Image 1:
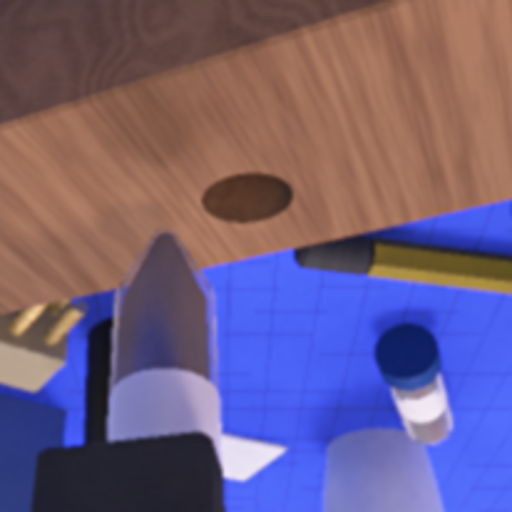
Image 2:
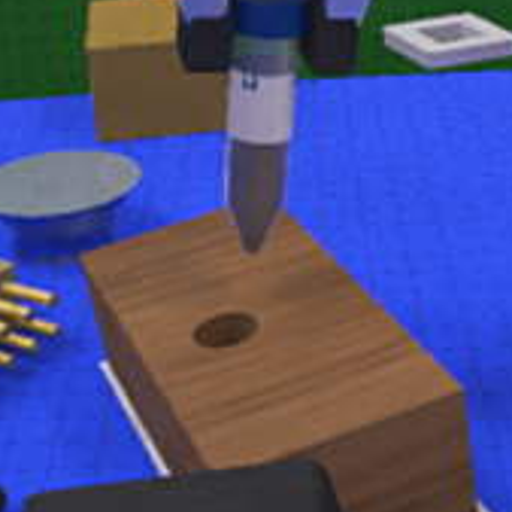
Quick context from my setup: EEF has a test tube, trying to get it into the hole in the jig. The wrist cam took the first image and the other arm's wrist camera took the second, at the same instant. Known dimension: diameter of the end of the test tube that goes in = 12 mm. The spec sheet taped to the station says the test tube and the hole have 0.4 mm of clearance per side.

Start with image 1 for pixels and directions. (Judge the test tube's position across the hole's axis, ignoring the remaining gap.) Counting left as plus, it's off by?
11.2 mm
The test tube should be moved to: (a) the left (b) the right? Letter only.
b
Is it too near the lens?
Yes
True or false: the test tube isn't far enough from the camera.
True
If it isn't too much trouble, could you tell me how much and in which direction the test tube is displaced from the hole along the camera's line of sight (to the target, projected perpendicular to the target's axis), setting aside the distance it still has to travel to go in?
6.8 mm toward the camera
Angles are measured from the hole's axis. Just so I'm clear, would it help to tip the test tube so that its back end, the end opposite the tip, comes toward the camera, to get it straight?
No
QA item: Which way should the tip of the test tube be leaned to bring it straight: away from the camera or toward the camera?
The tip should be leaned 14° toward the camera.
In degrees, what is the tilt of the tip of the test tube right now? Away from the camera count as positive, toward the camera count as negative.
+14°
